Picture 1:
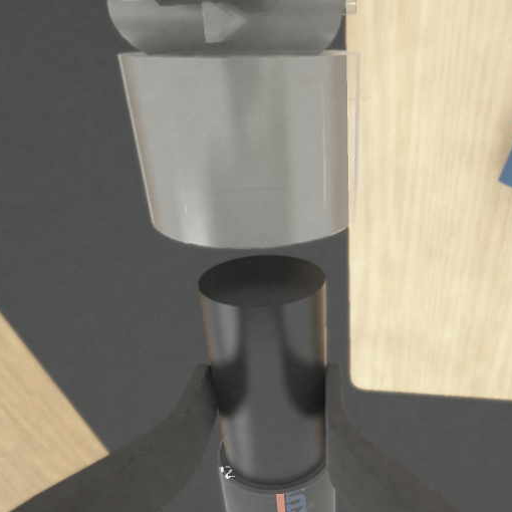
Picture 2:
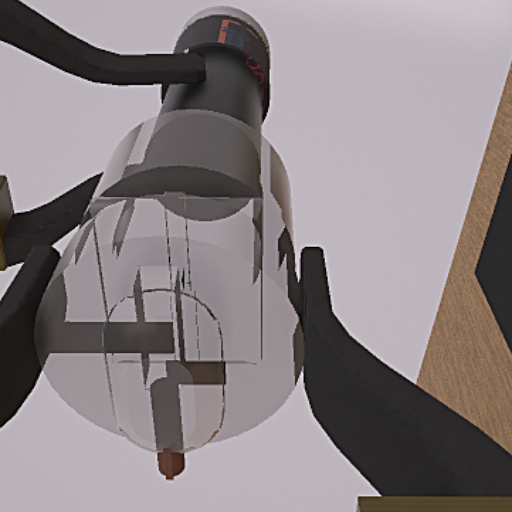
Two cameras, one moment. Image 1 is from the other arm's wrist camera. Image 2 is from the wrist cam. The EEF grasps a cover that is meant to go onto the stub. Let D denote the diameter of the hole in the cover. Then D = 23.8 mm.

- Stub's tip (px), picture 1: [262, 278]
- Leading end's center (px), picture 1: [257, 213]
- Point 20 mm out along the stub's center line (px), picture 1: [252, 162]
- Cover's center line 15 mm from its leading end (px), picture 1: [248, 114]
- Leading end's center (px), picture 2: [197, 198]
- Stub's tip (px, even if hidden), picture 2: [202, 170]
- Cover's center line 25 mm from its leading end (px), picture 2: [184, 273]
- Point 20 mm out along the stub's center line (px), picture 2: [193, 219]
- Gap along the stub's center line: 11.9 mm
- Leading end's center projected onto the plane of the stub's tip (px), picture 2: [202, 170]
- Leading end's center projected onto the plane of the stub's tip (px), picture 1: [262, 278]
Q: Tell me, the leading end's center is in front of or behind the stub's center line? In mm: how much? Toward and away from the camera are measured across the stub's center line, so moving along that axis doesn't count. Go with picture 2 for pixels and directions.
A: 0.0 mm
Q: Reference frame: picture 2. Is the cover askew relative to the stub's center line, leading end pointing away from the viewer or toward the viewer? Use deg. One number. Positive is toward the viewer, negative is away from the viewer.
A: 0
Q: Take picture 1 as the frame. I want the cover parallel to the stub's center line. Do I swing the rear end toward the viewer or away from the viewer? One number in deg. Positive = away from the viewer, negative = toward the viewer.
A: 0
